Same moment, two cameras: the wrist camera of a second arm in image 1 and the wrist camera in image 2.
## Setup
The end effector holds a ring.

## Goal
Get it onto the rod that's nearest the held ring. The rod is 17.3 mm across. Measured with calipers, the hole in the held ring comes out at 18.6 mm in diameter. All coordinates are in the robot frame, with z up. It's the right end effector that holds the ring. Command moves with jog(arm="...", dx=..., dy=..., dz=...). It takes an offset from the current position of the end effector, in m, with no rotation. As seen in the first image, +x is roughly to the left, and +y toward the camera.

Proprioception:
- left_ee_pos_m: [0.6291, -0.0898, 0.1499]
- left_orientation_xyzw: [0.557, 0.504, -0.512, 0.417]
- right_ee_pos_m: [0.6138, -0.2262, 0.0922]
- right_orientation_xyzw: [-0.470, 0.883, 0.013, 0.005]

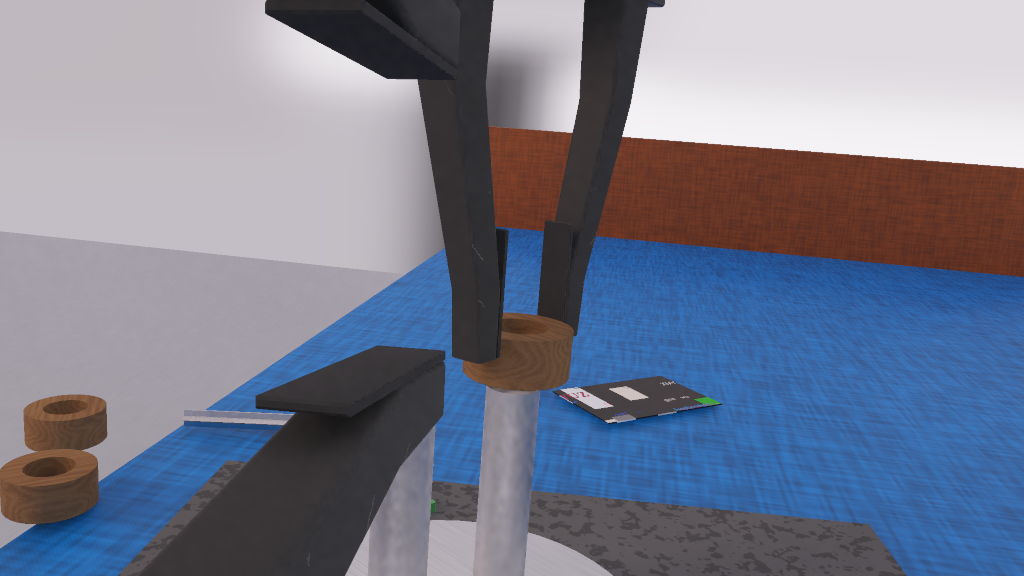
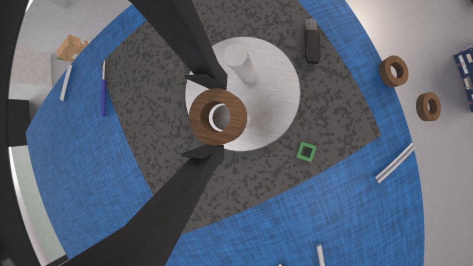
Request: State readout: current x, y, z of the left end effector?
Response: [0.6291, -0.0898, 0.1499]
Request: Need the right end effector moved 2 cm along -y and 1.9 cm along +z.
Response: jog(arm="right", dx=0.0000, dy=-0.0200, dz=0.0190)
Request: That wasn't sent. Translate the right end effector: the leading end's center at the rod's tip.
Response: jog(arm="right", dx=0.0004, dy=-0.0002, dz=-0.0042)
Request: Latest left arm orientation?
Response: [0.557, 0.504, -0.512, 0.417]
